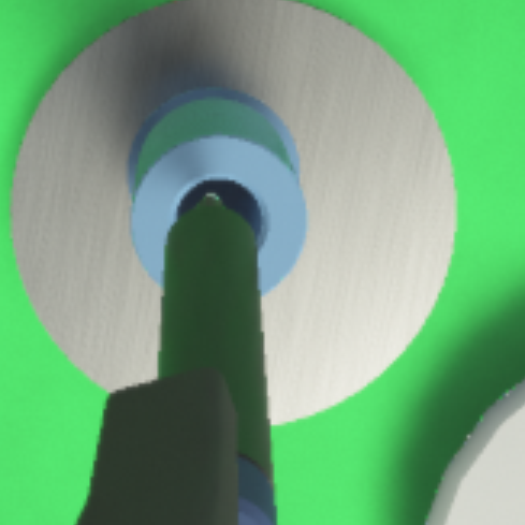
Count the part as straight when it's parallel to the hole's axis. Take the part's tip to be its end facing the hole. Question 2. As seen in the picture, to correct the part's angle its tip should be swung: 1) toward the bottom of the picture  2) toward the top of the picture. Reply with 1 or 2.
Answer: 1
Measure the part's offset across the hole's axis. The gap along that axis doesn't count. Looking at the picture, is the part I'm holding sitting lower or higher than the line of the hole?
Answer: higher
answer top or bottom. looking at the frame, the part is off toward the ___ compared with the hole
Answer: top
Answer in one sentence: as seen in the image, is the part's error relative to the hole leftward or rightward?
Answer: Its error is leftward.
